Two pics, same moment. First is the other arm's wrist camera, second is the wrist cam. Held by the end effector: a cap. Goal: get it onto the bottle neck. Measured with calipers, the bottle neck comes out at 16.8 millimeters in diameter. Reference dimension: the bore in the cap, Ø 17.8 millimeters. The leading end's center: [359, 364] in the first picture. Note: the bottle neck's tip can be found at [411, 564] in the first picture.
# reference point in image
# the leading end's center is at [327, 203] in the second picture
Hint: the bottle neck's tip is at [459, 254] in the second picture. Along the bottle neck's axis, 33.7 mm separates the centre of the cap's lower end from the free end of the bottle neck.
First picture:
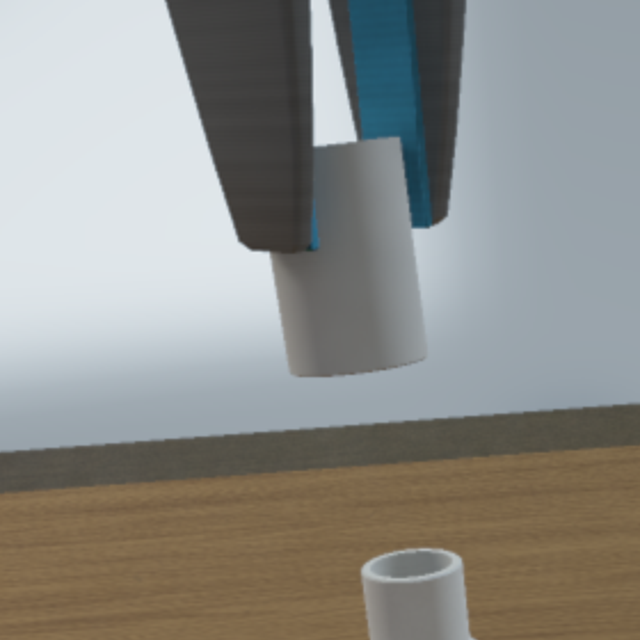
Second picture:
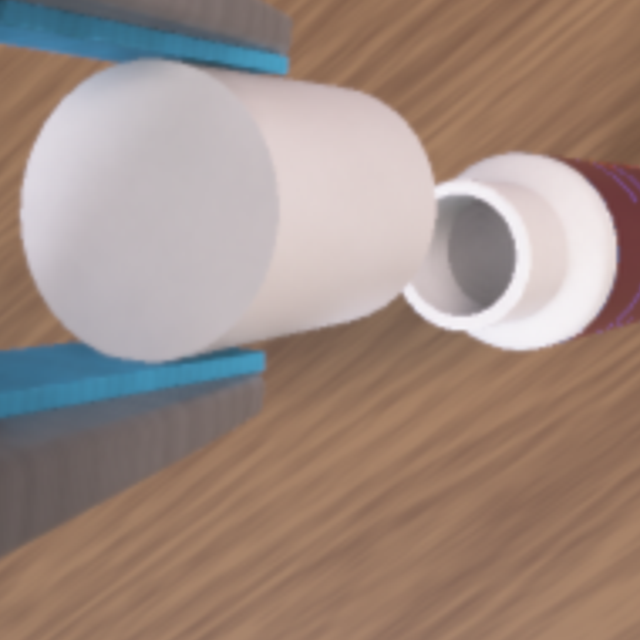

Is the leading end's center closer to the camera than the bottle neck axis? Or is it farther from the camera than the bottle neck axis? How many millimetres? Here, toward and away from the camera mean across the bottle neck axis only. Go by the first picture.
3.5 mm closer
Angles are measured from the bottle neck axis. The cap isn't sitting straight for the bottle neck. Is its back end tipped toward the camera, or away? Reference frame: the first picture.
Away
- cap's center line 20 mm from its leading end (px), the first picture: [338, 226]
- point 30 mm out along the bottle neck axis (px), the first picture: [390, 381]
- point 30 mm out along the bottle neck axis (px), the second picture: [337, 263]
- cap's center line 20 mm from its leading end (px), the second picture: [221, 206]
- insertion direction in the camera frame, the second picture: [0.44, 0.11, 0.89]
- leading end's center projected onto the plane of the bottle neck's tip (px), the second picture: [466, 205]
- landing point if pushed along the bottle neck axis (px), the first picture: [385, 573]
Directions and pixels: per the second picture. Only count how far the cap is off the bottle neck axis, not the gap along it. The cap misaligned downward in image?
No
